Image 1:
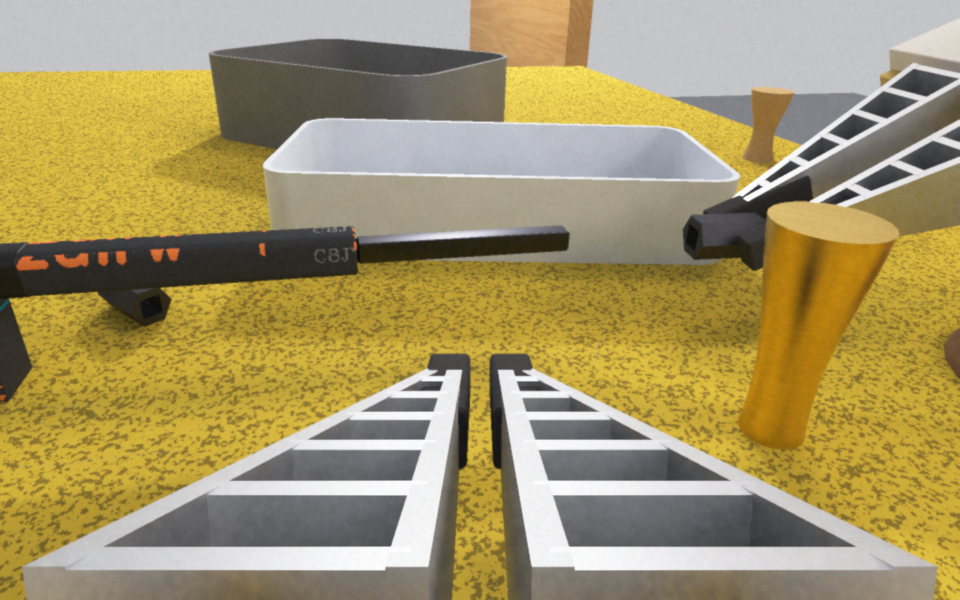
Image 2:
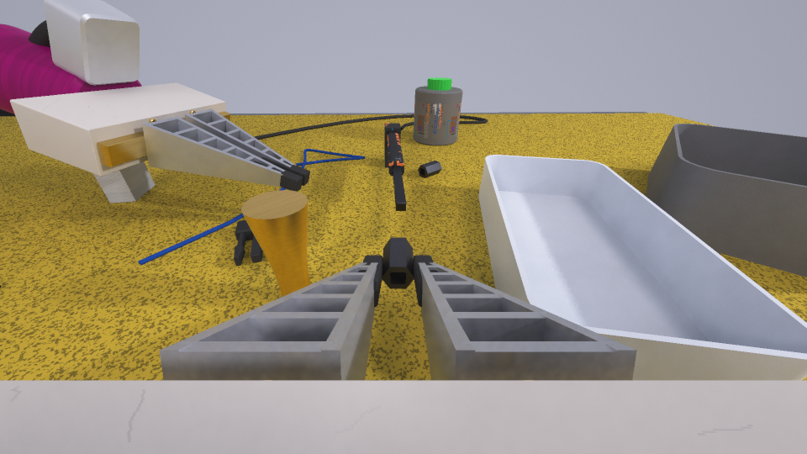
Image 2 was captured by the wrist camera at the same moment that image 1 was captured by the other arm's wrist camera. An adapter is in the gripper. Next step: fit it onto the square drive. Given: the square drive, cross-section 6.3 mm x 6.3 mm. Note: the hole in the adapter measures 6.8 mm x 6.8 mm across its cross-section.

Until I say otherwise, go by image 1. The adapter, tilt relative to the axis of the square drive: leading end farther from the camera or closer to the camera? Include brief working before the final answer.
Leading end at (692, 237)
10 mm back along its center line: (721, 236)
If it were straight, that would be at (720, 235)
The difference has a component of 0.8 px closer to the camera
At about 1.77 px/mm, that's 0.8 / 1.77 = 0.5 mm
Its rear end leans asin(0.5 / 10) = 3° that way, so its leading end points farther from the camera
Answer: farther
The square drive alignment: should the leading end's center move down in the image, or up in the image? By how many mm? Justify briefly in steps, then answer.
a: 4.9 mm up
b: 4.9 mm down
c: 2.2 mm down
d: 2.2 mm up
Leading end at (692, 237), square drive at (566, 237)
Gap along the axis ≈ 40.9 mm
Pushed straight on, it lands at (570, 244)
Its miss has a component of 7.2 px down in the image
Scale that way ≈ 3.25 px/mm
Offset = 7.2 / 3.25 = 2.2 mm
Answer: d
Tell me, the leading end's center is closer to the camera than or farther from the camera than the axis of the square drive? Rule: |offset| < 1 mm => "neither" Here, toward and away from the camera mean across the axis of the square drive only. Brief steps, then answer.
Image 1: leading end at (692, 237), square drive at (566, 237)
Image 2: leading end at (398, 247), square drive at (401, 207)
Let g be the gap along the axis, d the offset away from image 1's camera, and s the offset downward in image 1
s ≈ 2.2 mm
In image 1 it looks 39.6 mm out along the axis: 0.94 g - 0.34 d = 39.6
In image 2 it looks -3.9 mm across the axis (right is positive): 0.86 d - 0.5 s = -3.9
Solving: g = 41.0 mm, d = -3.3 mm
Answer: closer
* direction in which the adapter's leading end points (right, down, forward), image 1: [-0.99, 0.05, -0.16]
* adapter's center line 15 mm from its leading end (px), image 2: (398, 267)
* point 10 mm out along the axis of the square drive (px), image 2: (402, 215)
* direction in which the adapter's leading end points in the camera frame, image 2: [0.00, -0.55, 0.84]
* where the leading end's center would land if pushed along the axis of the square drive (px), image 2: (394, 208)
